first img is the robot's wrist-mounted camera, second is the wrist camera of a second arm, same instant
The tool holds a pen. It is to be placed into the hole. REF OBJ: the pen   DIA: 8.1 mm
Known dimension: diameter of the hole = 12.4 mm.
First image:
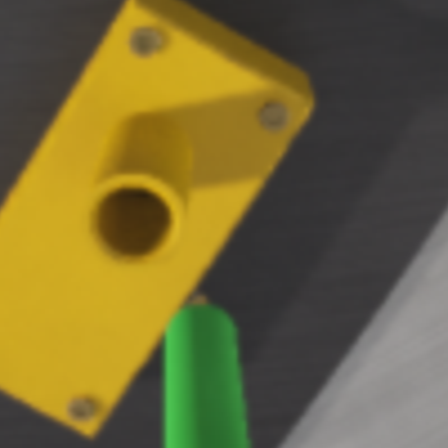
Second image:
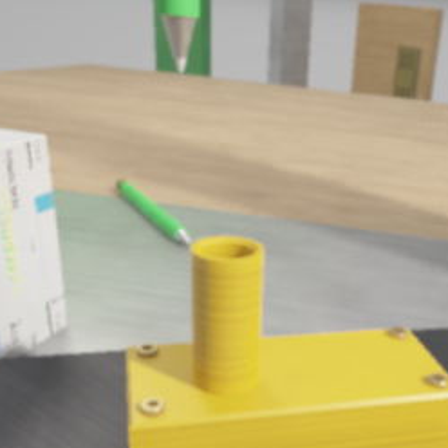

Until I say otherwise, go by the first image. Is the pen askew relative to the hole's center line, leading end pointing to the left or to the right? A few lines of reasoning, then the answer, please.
Leading end at (198, 296)
30 mm back along its center line: (205, 413)
If it were straight, that would be at (194, 411)
The difference has a component of 11.6 px to the right
At about 9.57 px/mm, that's 11.6 / 9.57 = 1.2 mm
Its back end leans asin(1.2 / 30) = 2° that way, so its leading end points to the left
=> Left

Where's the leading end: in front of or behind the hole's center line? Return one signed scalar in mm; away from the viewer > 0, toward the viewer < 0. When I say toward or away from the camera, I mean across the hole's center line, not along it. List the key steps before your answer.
The first image: leading end at (198, 296), hole at (134, 223)
The second image: leading end at (180, 72), hole at (227, 247)
Let g be the gap along the axis, d the offset away from the first image's camera, and s the offset to the right in the first image
s ≈ 10.0 mm
In the first image it looks 7.9 mm out along the axis: 0.37 g + 0.93 d - 0.06 s = 7.9
In the second image it looks 36.5 mm out along the axis: 0.94 g + 0.19 d + 0.28 s = 36.5
Solving: g = 37.0 mm, d = -5.6 mm
=> -5.6

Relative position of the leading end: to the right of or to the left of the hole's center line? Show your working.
Leading end at (198, 296), hole at (134, 223)
Gap along the axis ≈ 36.9 mm
Pushed straight in, it lands at (201, 198)
Its miss has a component of 64.5 px to the right
Scale that way ≈ 6.43 px/mm
Offset = 64.5 / 6.43 = 10.0 mm
=> Right
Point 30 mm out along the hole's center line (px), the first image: (119, 303)
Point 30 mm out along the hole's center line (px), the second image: (228, 113)
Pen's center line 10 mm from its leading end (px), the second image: (178, 20)
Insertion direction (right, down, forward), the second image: [-0.07, 0.90, 0.43]
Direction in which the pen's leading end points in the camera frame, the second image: [-0.05, 0.92, 0.40]
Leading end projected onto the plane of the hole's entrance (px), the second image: (183, 239)

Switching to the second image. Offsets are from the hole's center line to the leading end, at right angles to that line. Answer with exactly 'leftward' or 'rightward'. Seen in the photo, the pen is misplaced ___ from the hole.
leftward

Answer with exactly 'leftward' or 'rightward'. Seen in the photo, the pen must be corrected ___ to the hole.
rightward
